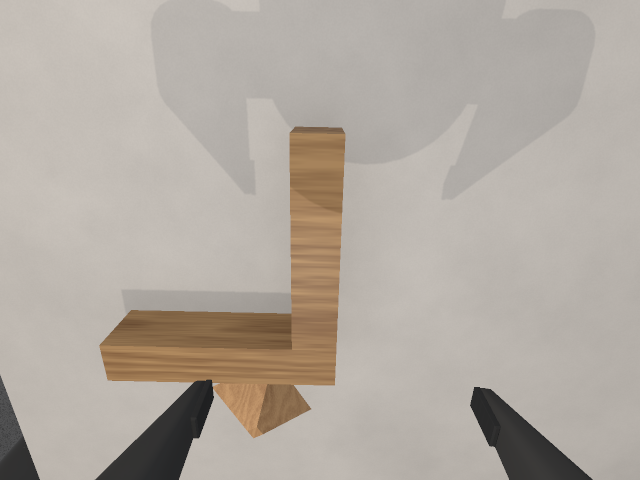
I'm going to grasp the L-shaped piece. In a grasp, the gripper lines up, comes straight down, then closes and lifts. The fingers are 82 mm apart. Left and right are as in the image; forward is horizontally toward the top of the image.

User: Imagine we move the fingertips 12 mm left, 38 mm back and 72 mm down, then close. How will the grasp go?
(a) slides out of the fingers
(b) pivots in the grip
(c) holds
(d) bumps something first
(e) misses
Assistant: d
